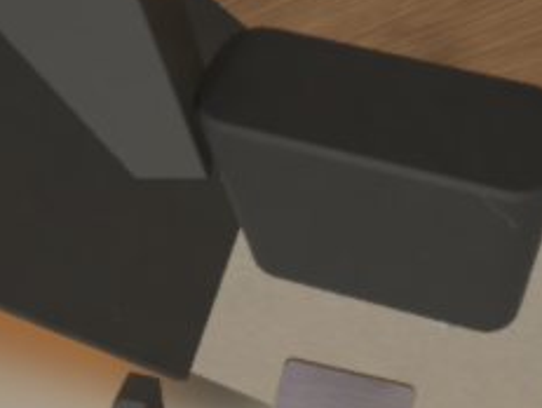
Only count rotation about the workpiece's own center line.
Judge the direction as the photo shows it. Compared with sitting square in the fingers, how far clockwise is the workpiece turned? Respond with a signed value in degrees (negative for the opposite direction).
16
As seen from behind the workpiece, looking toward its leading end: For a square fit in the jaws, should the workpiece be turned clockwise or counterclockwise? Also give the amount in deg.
Counterclockwise, 16 degrees
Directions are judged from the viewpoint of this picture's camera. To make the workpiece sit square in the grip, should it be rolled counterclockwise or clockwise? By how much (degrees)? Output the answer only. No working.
Counterclockwise, 16 degrees
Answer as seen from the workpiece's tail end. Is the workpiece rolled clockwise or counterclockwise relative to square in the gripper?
Clockwise
